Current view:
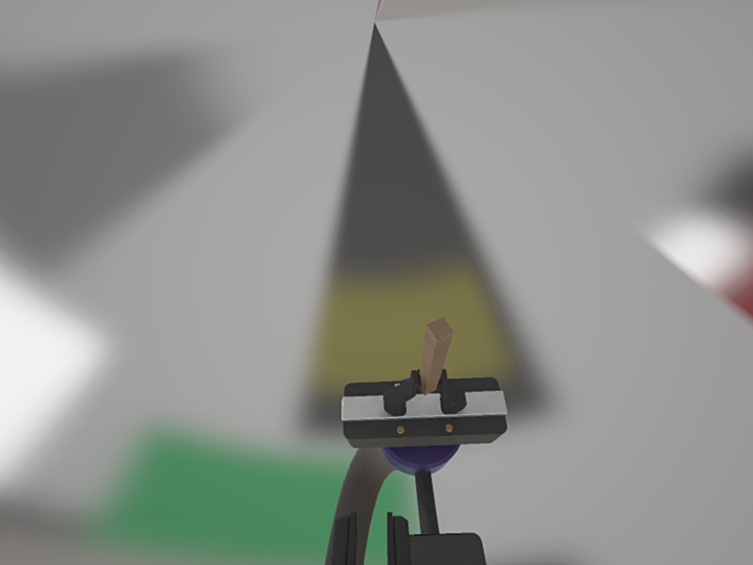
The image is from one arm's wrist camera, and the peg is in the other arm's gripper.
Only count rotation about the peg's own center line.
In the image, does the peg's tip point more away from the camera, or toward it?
toward
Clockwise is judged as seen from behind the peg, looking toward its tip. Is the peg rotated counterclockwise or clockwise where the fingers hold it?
clockwise
